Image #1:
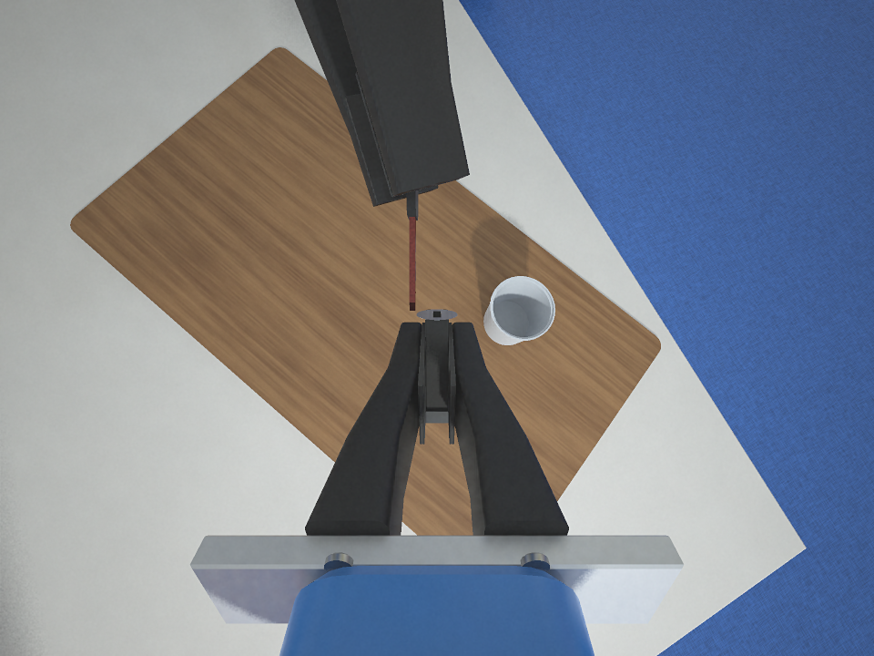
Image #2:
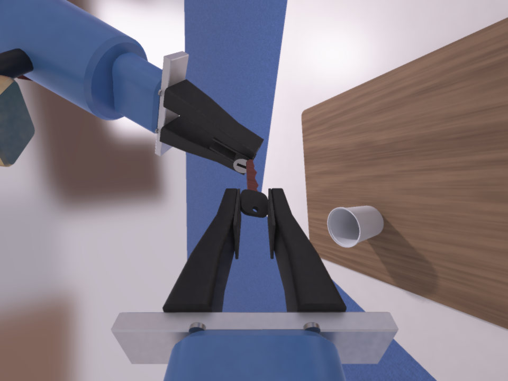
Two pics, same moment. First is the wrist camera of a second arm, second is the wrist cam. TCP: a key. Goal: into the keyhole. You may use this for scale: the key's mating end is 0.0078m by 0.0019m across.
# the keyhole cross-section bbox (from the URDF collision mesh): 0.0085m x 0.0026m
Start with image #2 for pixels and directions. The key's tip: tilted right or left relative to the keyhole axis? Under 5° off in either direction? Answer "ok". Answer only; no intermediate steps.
left
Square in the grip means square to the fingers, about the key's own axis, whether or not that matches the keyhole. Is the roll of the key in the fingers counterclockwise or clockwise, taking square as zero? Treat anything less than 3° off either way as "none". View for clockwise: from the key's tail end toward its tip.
clockwise
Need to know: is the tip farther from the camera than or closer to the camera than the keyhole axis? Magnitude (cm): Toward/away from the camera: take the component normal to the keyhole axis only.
closer, 0.74 cm
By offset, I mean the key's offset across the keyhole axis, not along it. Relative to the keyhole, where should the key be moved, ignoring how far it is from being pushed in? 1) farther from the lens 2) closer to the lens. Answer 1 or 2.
1
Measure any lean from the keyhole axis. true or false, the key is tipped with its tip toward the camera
true
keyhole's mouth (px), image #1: (436, 314)
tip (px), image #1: (412, 310)
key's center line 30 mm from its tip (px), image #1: (412, 221)
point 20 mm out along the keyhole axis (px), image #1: (436, 254)
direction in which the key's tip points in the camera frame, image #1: [-0.01, 0.99, 0.12]
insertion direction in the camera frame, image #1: [0.00, 0.96, 0.29]
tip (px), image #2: (251, 160)
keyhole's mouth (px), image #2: (242, 166)
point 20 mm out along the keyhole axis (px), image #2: (238, 184)
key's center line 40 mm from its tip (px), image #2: (254, 203)
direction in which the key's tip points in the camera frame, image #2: [-0.06, -0.76, 0.65]
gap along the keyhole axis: 0.04 cm
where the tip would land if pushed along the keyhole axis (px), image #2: (251, 160)
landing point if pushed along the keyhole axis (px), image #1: (412, 311)
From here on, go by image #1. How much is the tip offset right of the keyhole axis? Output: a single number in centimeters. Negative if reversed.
-0.82
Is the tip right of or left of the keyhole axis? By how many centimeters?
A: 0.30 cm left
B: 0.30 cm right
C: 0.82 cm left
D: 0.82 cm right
C
